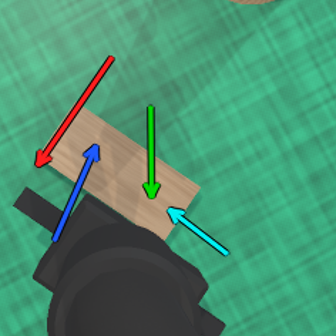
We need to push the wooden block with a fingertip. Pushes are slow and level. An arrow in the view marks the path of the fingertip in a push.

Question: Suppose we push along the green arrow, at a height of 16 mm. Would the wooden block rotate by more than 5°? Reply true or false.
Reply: true
